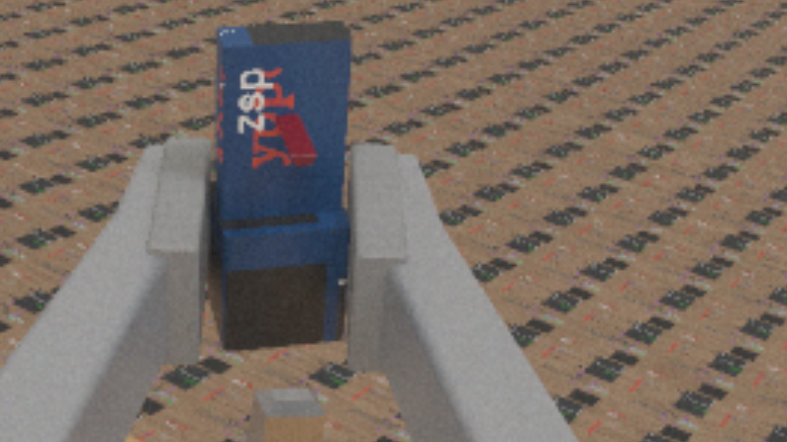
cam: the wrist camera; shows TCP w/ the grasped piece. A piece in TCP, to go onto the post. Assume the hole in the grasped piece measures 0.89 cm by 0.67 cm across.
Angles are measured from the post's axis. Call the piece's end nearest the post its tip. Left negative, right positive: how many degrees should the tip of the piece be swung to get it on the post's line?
-6°
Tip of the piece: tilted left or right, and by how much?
Right by 6°
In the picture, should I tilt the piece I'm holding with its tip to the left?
Yes
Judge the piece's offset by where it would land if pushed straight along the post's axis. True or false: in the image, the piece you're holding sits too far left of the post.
True
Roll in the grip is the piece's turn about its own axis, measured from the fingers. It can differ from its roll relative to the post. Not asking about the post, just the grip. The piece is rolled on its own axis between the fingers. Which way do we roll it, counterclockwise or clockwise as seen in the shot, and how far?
Clockwise, 13°
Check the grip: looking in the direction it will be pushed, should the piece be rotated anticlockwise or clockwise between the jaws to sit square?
It should be rotated clockwise between the jaws.
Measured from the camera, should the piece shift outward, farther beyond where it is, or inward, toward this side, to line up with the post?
Outward
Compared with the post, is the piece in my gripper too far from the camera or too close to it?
It's too close to the camera.
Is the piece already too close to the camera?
Yes
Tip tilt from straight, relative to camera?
9° away from the camera.
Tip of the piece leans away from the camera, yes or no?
Yes
